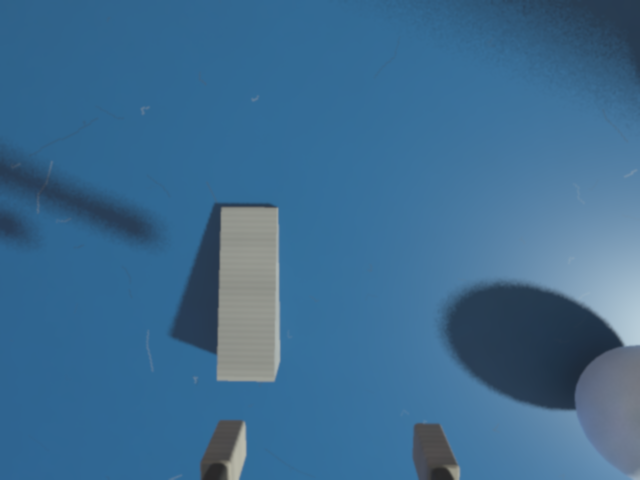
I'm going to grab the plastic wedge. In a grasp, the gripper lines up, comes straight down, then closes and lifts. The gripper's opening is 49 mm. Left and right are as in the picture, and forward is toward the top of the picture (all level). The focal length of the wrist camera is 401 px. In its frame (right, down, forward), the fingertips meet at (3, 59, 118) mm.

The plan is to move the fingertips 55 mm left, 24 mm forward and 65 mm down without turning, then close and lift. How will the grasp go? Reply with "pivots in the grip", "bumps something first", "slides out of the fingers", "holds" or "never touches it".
never touches it
